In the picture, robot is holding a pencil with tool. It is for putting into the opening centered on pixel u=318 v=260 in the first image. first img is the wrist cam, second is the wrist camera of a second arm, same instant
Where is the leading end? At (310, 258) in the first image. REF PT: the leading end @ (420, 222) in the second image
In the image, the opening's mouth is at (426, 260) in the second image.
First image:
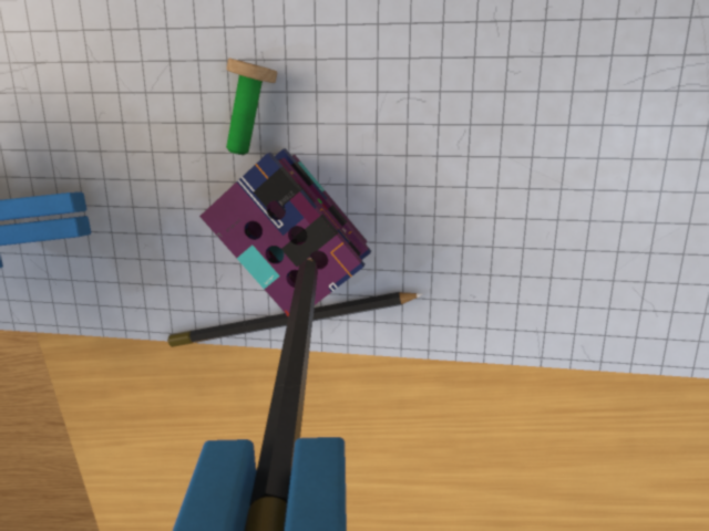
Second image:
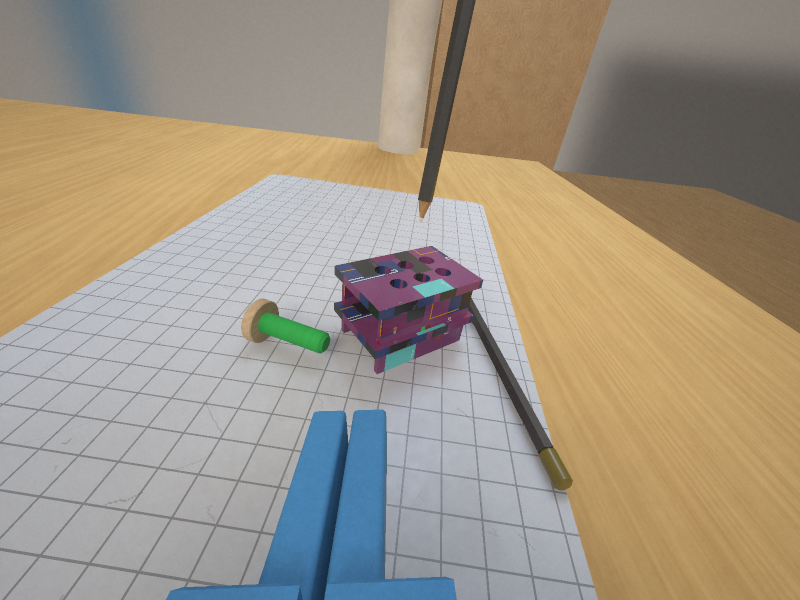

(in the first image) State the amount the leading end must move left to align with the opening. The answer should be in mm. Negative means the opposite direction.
1.1
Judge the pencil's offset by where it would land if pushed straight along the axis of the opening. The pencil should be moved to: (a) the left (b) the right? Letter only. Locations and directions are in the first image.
a
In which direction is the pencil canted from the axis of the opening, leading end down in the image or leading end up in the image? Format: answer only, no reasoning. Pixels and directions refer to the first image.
Up
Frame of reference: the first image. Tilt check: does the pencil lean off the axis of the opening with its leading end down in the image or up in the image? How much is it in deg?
Up, 3 degrees
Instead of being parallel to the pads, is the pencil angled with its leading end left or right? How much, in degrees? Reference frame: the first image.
0 degrees
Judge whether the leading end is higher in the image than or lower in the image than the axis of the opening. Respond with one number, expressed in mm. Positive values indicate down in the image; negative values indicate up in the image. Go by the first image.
-6.3
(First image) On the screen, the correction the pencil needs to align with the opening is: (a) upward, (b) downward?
(b) downward
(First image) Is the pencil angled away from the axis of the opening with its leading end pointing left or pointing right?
Left
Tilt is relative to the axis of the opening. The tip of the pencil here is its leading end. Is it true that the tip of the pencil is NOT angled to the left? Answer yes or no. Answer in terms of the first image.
no
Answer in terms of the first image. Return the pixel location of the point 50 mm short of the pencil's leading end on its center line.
(301, 312)
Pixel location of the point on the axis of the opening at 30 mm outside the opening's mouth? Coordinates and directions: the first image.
(301, 281)
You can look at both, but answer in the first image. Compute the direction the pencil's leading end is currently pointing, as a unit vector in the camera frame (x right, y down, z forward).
[-0.03, -0.35, 0.94]
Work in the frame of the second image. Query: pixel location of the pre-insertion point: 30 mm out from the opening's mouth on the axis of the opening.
(435, 206)
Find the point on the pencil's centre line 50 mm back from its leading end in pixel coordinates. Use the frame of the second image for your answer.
(443, 114)
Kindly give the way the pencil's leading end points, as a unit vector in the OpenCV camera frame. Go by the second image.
[-0.19, 0.90, 0.40]
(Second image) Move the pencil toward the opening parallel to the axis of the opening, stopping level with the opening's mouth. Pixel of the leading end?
(415, 257)
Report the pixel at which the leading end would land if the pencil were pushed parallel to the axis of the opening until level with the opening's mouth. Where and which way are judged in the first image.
(320, 246)
